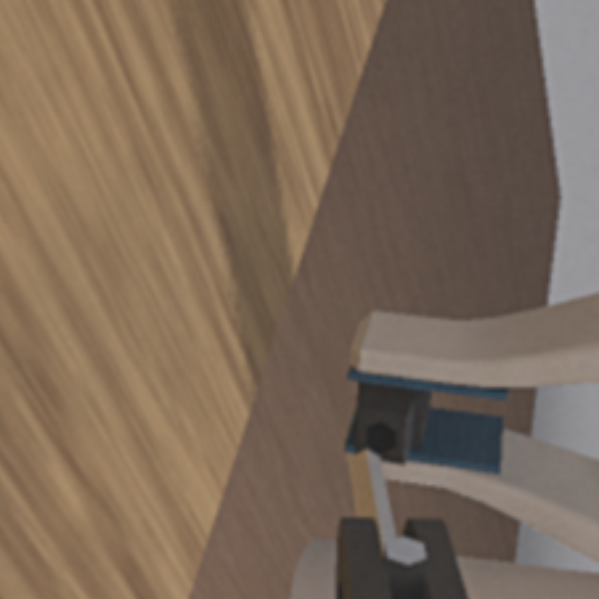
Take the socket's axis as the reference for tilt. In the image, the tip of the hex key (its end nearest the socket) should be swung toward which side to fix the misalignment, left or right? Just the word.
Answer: right
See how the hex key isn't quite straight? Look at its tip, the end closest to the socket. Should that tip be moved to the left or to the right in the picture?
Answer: Right
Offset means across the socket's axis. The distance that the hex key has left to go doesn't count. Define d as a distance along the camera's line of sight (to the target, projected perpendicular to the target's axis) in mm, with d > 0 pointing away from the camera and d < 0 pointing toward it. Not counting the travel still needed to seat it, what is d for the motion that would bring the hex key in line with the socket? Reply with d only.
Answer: 3.2
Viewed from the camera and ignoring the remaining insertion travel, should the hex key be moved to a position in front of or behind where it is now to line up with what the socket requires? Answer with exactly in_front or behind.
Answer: behind
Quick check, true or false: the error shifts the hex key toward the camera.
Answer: True
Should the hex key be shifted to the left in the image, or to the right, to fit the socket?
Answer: It should be shifted to the right.
